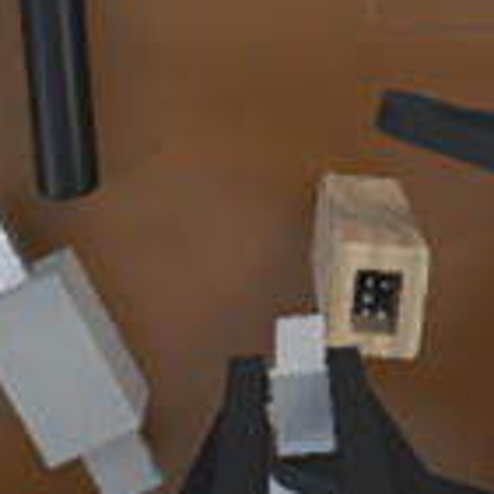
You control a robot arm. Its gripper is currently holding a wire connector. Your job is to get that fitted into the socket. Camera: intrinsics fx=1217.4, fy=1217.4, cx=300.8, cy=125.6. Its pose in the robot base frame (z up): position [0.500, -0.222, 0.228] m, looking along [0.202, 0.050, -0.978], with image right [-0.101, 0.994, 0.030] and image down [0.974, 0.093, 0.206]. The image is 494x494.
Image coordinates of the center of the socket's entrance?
[376, 302]

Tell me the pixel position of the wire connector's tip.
[302, 347]

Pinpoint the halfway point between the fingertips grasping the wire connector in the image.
[296, 375]

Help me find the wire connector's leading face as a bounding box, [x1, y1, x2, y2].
[275, 314, 328, 380]

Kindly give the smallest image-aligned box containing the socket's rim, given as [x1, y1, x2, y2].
[348, 268, 404, 336]

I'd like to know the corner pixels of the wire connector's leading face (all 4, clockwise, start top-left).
[275, 318], [322, 314], [328, 376], [281, 380]

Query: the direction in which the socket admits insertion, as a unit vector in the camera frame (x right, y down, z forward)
[-0.03, -0.21, 0.98]

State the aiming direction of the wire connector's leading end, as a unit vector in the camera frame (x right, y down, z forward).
[0.00, -0.20, 0.98]

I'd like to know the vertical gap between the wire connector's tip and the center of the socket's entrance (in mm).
0.3 mm

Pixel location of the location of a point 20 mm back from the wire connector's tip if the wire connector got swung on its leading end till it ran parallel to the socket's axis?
[306, 401]

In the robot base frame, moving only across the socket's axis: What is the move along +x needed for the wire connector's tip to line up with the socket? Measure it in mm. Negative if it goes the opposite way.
-8.5

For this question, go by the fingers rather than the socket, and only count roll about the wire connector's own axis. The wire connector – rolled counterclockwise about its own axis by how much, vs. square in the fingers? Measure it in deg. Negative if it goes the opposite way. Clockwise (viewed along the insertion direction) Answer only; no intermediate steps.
0

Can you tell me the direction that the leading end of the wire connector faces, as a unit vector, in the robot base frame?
[0.00, 0.03, -1.00]

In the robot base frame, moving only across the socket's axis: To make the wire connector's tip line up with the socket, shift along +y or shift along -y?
+y

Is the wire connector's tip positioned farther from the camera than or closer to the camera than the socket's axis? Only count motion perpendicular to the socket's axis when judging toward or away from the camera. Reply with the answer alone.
Farther

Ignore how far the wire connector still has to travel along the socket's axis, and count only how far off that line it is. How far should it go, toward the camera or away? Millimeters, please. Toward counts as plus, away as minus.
+5.4 mm

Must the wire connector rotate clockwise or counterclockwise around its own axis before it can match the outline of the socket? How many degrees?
Clockwise, 11°

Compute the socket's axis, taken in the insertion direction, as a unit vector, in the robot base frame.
[0.00, 0.00, -1.00]

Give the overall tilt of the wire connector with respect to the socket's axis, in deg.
2°
